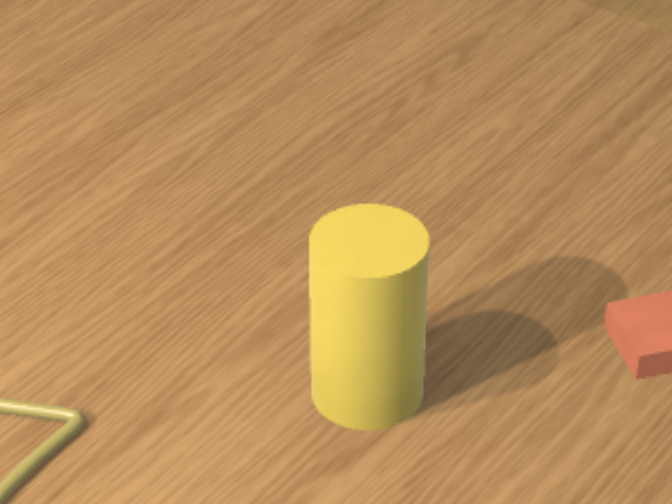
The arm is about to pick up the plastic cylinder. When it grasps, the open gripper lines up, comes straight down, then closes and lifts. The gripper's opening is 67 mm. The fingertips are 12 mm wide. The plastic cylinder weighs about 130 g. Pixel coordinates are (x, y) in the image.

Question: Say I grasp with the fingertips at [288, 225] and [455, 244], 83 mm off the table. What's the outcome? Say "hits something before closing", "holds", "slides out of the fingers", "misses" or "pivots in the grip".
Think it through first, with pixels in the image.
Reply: Way in: clear.
Between the pads: nothing. They close 2 mm short of it.
Answer: misses
